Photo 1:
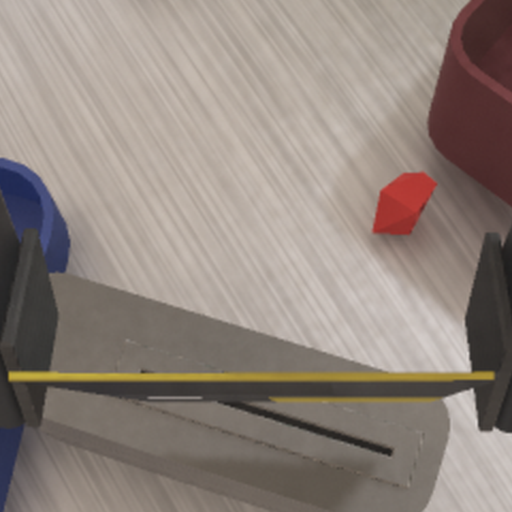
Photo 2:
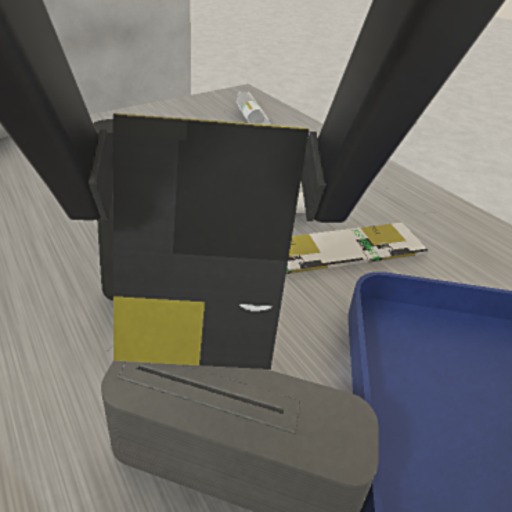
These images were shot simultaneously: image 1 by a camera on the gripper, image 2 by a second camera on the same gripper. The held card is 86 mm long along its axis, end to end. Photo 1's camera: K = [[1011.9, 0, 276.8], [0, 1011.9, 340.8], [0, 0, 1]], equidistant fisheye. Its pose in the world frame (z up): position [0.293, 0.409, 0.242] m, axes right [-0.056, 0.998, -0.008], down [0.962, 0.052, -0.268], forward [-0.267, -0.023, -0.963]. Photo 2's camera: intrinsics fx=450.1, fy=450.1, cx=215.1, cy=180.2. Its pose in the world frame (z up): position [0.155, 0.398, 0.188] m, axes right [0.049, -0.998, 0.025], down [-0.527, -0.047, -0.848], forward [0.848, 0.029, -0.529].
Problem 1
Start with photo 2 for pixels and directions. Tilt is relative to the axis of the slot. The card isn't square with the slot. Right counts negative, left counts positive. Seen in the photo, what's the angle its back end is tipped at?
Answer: -3°
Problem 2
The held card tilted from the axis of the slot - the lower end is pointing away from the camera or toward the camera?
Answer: Toward
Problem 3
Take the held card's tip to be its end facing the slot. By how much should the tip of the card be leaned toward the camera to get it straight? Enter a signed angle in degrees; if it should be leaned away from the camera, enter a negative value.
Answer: -10°
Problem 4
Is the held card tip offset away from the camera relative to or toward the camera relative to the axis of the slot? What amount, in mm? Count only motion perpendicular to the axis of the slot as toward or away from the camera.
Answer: Away, 0.2 mm
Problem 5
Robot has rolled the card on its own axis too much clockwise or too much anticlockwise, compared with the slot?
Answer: anticlockwise
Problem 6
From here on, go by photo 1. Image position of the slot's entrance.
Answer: (264, 413)
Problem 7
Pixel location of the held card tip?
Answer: (290, 400)
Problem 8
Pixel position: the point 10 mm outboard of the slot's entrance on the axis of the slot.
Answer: (263, 402)
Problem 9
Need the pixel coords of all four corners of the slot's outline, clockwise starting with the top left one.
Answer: (143, 370), (389, 448), (387, 455), (141, 377)
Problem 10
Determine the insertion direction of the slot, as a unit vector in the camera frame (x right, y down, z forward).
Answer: [0.01, 0.27, 0.96]
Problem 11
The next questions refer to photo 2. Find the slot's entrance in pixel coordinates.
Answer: (207, 387)
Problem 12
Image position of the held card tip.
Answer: (192, 364)
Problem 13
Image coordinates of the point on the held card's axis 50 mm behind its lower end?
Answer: (202, 236)
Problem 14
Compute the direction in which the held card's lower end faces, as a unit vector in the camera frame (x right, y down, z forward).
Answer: [-0.08, 0.93, 0.36]
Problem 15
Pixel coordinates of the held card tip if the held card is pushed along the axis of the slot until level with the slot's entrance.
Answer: (192, 387)
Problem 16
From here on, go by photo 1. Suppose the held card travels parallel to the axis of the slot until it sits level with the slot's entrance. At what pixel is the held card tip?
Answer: (289, 413)
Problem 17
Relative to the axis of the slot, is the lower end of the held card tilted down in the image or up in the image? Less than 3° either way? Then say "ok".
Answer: Up
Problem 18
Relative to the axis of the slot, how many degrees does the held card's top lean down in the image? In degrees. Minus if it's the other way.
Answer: 11
